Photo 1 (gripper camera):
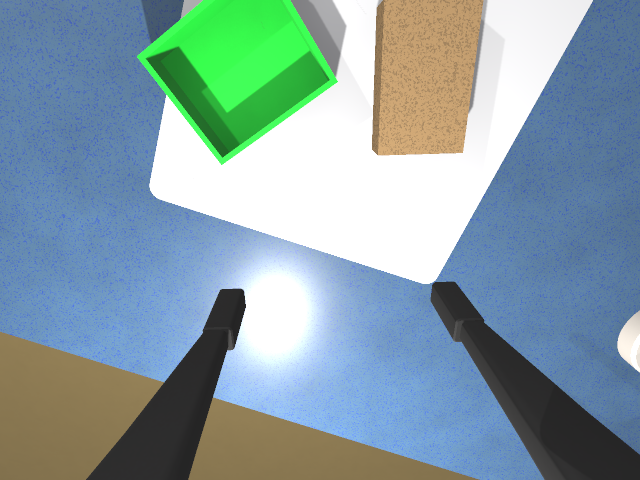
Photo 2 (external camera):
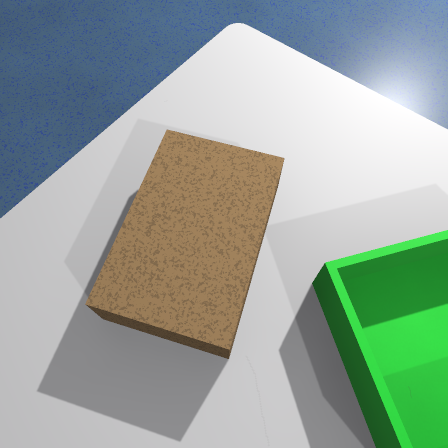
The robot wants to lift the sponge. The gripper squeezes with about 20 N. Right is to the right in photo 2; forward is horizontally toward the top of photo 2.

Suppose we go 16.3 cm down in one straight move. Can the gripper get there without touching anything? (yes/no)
yes
